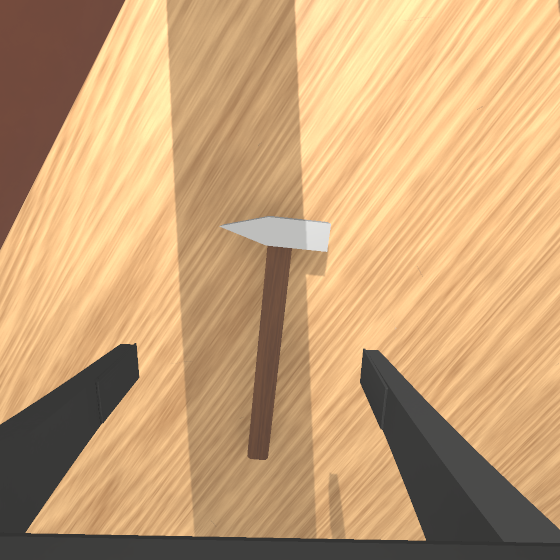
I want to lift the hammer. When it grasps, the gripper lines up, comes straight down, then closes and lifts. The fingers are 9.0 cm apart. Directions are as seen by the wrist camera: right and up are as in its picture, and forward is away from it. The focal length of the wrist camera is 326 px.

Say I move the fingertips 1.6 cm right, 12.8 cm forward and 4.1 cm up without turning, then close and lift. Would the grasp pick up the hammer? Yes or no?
Yes
